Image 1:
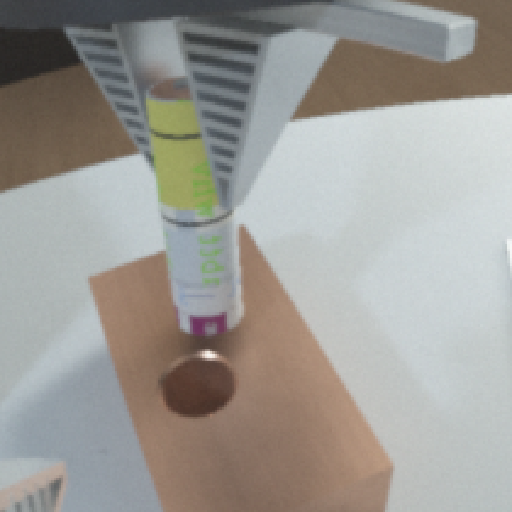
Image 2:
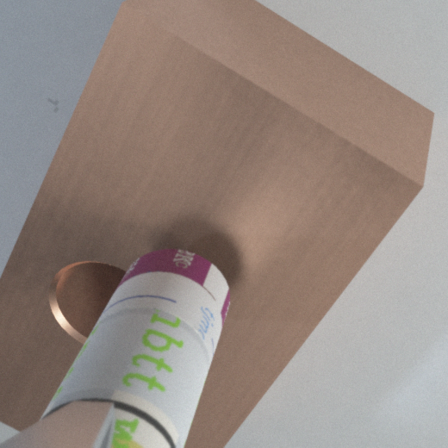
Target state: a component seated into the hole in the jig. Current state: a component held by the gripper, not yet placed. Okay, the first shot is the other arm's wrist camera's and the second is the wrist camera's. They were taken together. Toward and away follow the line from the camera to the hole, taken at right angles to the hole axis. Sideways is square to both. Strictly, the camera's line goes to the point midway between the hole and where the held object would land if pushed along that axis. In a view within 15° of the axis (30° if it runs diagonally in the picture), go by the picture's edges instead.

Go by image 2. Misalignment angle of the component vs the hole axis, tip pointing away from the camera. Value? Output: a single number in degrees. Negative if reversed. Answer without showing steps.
6
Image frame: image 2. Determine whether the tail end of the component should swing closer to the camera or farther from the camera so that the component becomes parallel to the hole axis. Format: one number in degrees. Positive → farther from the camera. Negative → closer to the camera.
6
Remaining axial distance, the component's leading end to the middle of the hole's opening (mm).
5.3 mm
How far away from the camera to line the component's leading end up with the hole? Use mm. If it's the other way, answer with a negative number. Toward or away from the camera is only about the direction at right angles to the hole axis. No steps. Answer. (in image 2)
17.8
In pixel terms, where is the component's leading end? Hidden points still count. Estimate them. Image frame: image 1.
[209, 314]
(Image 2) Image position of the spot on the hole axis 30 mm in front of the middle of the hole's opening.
[7, 438]
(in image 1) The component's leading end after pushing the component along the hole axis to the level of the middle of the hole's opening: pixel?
[212, 327]
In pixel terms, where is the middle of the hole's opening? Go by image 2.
[104, 309]
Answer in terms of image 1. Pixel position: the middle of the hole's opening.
[197, 384]
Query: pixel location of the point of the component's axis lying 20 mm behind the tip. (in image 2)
[140, 375]
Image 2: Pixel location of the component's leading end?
[177, 293]
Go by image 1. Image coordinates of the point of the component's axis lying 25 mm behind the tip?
[201, 238]
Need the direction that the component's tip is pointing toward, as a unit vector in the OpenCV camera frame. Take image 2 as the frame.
[0.00, -0.40, 0.92]
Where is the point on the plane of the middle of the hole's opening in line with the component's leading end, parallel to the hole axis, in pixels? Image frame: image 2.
[188, 274]
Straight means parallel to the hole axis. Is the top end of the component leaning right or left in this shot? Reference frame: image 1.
Right.
